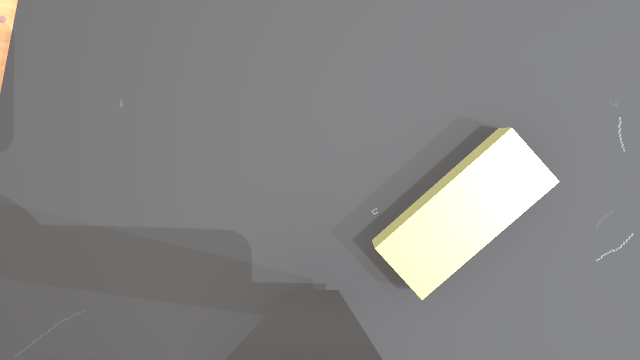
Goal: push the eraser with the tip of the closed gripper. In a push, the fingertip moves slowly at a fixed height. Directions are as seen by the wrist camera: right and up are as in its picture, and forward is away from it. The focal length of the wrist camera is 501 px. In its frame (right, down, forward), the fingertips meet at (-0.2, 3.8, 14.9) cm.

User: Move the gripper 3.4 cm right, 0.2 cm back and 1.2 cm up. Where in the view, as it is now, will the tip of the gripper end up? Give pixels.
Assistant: (430, 267)

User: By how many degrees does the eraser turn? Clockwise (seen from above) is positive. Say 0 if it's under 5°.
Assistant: -16

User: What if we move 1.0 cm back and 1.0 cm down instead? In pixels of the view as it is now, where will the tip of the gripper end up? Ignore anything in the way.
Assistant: (313, 351)
